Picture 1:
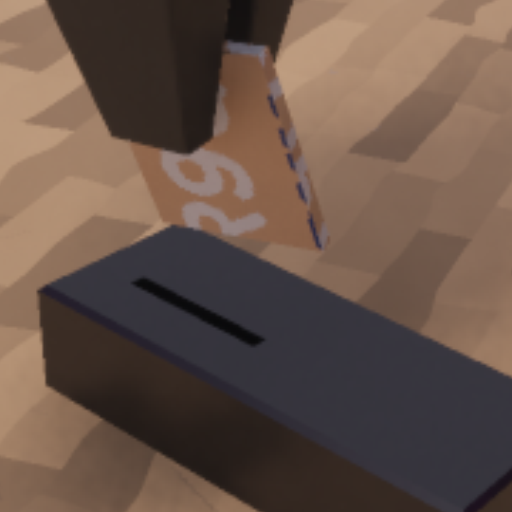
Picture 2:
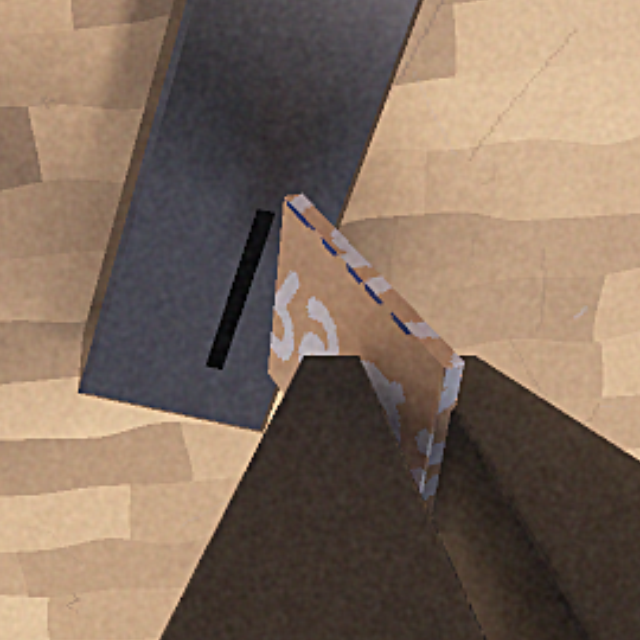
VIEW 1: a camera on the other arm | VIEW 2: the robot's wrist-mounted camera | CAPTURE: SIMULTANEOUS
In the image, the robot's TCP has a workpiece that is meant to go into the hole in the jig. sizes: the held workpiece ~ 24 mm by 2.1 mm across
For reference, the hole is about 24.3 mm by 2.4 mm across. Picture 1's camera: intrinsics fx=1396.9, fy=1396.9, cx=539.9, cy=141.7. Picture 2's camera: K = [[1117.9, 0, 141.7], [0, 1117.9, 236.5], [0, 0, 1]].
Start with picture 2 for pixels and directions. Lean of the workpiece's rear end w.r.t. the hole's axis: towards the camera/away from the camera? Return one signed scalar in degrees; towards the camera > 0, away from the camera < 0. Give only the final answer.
-10
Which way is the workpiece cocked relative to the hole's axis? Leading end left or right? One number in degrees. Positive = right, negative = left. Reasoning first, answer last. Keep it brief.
Leading end at (283, 286)
30 mm back along its center line: (422, 456)
If it were straight, that would be at (321, 443)
The difference has a component of 99.8 px right
At about 11.06 px/mm, that's 99.8 / 11.06 = 9.0 mm
Its rear end leans asin(9.0 / 30) = 17° that way, so its leading end points left
Final answer: -17
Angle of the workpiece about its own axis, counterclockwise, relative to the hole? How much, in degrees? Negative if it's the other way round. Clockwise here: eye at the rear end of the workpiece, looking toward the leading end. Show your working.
Across its leading end, its midline runs from (275, 287) to (291, 284)
Matched to the hole, that would run from (275, 285) to (291, 286)
So it's rolled about 14° counterclockwise
Final answer: 14
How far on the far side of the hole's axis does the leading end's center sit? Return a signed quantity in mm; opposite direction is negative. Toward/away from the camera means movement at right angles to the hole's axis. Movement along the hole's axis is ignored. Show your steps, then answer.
Picture 2: leading end at (283, 286), hole at (239, 292)
Picture 1: leading end at (245, 232), hole at (196, 310)
Let g be the gap along the axis, d the offset away from picture 2's camera, and s the offset to the right in picture 2
s ≈ 5.4 mm
In picture 2 it looks 0.1 mm out along the axis: 0.48 g + 0.87 d - 0.03 s = 0.1
In picture 1 it looks 9.7 mm out along the axis: 0.84 g + 0.19 d - 0.5 s = 9.7
Solving: g = 16.8 mm, d = -9.0 mm
Final answer: -9.0
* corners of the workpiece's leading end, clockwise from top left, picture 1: (171, 212), (330, 241), (323, 253), (163, 223)
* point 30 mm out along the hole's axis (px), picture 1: (190, 115)
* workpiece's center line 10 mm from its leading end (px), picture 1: (224, 177)
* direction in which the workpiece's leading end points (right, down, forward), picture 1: [0.12, 0.74, 0.66]
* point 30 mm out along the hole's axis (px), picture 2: (261, 425)
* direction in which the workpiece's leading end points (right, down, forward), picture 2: [-0.33, -0.49, 0.81]
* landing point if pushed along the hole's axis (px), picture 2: (268, 223)
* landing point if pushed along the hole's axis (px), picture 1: (247, 341)
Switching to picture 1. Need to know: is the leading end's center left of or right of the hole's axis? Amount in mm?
6.6 mm right
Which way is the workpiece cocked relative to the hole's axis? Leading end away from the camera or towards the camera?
away
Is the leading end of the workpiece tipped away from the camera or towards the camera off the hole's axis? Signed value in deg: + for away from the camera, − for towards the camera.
14
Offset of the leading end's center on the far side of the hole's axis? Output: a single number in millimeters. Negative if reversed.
-8.2
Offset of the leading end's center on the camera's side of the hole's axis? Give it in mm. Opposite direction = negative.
8.2
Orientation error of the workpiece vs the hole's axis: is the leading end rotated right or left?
right
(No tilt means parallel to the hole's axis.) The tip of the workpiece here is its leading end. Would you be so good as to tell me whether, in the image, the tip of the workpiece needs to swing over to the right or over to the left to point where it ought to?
It needs to swing 15° over to the left.
